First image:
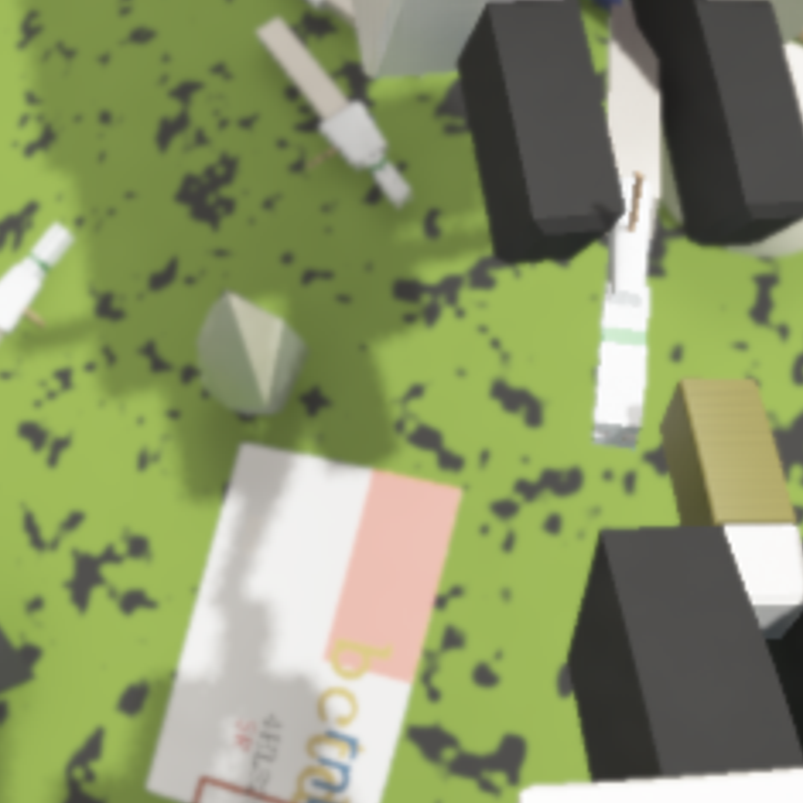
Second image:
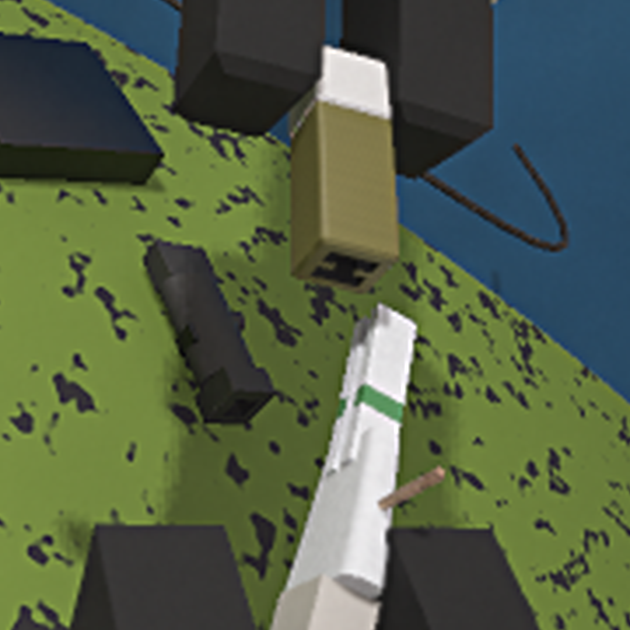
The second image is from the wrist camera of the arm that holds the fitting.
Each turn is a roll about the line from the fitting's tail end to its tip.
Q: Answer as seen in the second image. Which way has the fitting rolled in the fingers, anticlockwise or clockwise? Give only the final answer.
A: Clockwise
